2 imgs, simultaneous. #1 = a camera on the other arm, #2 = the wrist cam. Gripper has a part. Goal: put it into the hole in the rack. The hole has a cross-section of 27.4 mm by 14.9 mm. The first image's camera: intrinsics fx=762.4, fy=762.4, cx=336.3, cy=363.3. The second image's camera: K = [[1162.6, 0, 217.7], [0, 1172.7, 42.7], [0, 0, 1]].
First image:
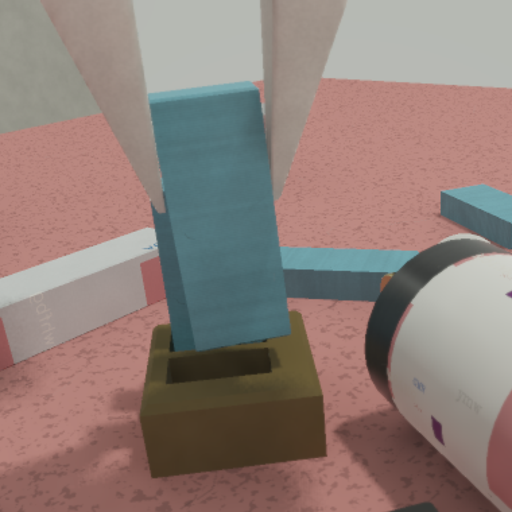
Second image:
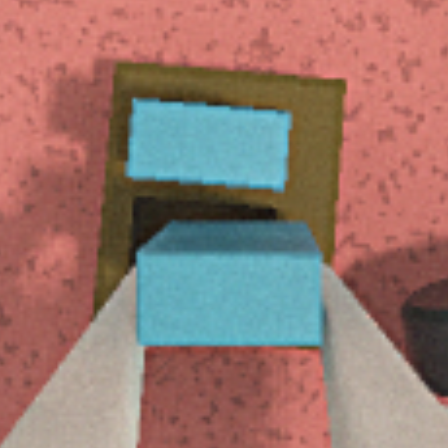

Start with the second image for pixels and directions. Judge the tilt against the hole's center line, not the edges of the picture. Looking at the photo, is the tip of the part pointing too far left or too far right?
It's pointing too far right.
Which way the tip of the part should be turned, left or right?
It should be turned to the left.
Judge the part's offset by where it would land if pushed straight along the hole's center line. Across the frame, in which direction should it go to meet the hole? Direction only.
left
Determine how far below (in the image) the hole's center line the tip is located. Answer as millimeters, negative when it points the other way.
+2
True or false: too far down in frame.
True
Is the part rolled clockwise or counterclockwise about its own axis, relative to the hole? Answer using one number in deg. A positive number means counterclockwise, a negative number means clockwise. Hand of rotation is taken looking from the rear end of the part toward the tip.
+5
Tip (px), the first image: [241, 334]
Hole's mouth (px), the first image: [218, 365]
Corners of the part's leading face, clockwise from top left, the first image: [196, 334], [281, 319], [288, 335], [199, 351]
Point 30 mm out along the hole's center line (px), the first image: [204, 258]
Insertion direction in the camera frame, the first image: [0.05, 0.88, 0.47]
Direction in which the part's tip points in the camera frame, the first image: [0.09, 0.88, 0.47]
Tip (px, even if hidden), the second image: [238, 254]
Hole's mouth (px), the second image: [202, 241]
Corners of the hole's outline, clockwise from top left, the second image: [134, 195], [276, 207], [270, 287], [127, 275]
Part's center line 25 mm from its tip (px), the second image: [235, 269]
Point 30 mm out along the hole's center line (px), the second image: [199, 257]
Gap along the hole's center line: 9 mm
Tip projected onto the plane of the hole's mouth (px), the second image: [238, 249]
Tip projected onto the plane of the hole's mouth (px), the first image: [245, 364]
